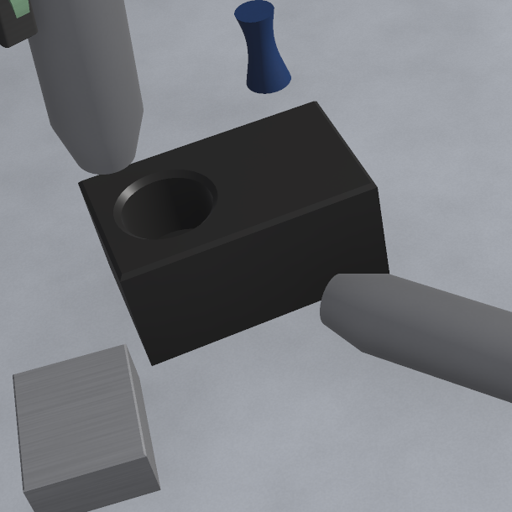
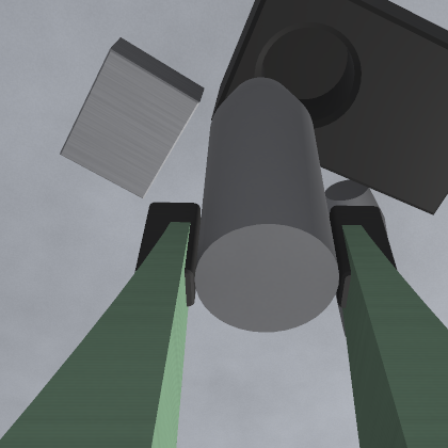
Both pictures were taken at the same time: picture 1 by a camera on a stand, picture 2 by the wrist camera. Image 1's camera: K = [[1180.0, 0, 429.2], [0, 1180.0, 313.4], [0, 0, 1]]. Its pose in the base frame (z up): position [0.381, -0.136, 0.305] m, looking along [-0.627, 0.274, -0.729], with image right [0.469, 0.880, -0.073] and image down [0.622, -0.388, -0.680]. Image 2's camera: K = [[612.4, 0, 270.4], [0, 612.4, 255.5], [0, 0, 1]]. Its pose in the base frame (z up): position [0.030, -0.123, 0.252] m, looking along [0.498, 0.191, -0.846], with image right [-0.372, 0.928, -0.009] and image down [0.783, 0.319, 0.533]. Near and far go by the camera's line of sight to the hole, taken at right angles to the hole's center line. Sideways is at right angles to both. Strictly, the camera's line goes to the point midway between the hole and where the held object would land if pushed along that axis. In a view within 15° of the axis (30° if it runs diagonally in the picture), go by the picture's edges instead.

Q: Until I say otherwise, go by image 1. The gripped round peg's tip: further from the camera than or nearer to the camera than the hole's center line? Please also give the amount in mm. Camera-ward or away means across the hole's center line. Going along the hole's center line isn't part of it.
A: nearer, 6.6 mm
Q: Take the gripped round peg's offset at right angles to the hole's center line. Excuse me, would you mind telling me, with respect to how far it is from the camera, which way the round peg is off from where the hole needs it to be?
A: Too near the camera
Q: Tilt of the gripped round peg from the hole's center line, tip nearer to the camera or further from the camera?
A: further
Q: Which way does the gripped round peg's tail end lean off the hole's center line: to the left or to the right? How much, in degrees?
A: right, 5.2°
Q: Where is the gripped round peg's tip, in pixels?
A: (105, 154)
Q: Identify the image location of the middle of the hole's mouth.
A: (165, 203)
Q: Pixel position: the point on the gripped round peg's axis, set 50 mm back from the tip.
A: (74, 14)
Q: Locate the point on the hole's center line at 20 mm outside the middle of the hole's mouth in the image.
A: (150, 155)
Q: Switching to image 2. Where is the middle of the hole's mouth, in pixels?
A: (307, 78)
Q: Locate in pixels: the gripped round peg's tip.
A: (260, 107)
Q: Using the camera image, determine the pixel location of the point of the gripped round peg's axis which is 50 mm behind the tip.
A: (264, 211)
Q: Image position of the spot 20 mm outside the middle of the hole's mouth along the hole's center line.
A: (310, 97)
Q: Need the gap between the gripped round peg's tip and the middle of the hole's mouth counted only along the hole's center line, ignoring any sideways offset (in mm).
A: 30.0 mm
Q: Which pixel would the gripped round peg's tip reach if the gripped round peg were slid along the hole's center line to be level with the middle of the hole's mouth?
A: (263, 77)
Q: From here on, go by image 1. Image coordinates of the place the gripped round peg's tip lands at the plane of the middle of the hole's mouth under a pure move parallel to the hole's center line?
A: (131, 227)
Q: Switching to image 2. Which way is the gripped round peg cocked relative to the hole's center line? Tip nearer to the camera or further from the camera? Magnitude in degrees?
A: nearer, 7.1°
